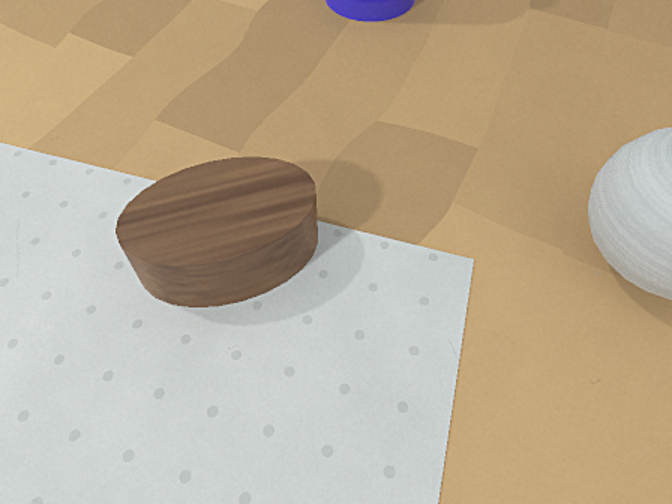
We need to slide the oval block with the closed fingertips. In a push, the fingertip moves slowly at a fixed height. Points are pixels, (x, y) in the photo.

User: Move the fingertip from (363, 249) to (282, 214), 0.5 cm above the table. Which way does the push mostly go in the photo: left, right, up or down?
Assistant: left

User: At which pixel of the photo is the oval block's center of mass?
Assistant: (225, 230)

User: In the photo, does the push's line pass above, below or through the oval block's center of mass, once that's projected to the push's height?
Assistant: Above it

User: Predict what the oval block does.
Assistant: It slides, and turns counterclockwise by about 25° (seen from above).
